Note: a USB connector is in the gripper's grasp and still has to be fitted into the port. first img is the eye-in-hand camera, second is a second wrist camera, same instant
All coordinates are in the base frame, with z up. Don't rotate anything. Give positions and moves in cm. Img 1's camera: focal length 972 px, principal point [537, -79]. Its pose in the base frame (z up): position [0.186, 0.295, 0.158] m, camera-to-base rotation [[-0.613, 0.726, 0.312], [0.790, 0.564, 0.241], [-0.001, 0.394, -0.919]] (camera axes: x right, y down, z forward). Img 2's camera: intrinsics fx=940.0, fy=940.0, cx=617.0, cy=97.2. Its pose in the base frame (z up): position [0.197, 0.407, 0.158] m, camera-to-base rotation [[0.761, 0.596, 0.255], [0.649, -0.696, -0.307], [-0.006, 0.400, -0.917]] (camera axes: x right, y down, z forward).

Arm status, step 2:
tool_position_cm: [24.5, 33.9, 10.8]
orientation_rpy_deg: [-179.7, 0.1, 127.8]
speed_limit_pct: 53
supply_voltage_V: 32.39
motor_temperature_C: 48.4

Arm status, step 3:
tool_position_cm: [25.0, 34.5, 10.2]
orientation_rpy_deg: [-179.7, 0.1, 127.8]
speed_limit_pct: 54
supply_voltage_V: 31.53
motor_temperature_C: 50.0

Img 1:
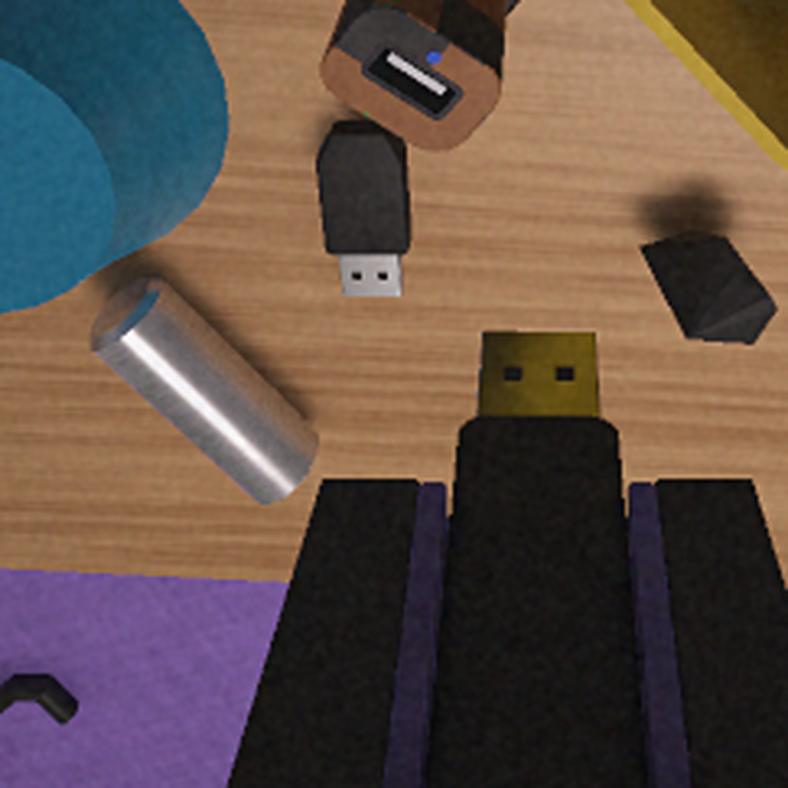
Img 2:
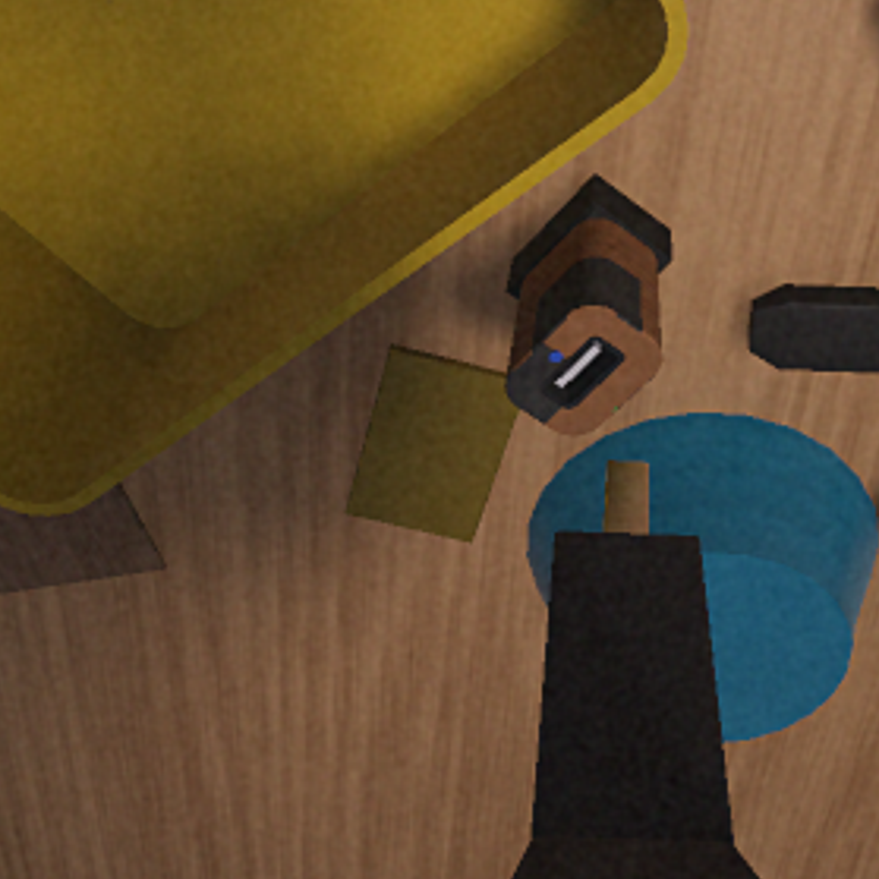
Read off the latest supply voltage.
31.53 V
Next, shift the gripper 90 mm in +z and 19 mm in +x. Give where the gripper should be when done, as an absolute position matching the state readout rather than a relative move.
[26.9, 34.5, 19.2]
